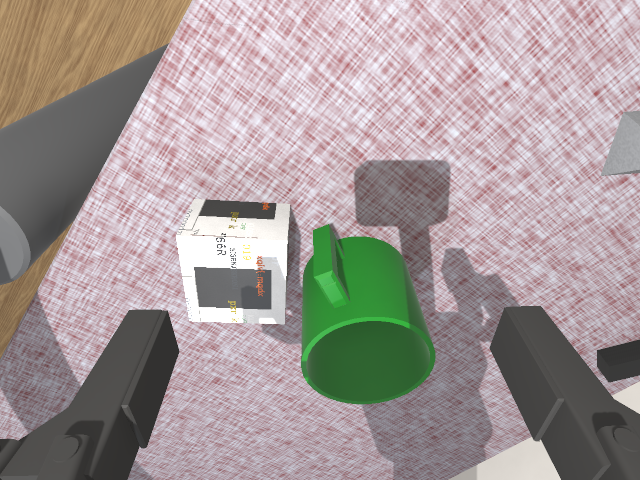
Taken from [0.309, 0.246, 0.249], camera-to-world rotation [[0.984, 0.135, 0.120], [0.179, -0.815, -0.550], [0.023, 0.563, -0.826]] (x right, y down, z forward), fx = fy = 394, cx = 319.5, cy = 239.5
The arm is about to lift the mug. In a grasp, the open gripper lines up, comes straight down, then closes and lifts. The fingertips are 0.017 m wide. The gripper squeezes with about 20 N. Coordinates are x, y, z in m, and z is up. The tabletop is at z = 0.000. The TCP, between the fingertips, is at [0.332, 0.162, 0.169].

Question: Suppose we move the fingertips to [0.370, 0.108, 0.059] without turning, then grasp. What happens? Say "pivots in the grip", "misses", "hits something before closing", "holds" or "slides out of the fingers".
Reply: holds

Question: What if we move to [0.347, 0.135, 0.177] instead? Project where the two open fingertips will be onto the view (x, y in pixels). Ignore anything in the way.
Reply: [220, 417] and [515, 413]

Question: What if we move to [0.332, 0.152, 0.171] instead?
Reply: [172, 361] and [485, 357]

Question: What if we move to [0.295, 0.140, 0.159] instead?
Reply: [69, 342] and [353, 339]
